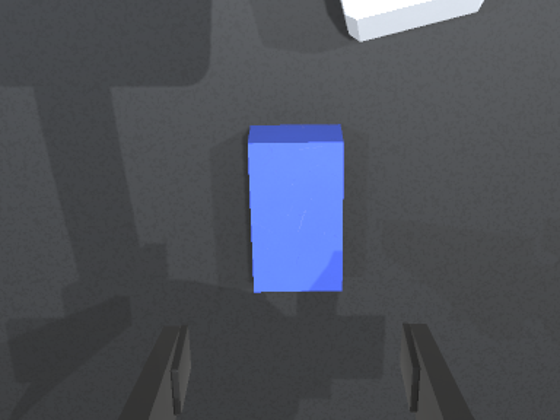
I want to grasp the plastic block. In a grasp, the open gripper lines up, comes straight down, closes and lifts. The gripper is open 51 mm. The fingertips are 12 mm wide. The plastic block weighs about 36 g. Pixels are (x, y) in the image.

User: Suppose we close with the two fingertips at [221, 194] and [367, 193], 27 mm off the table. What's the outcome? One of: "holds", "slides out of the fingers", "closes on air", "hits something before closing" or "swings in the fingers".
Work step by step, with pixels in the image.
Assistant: Way in: clear.
Between the pads: nothing. They close 7 mm short of it.
Answer: closes on air
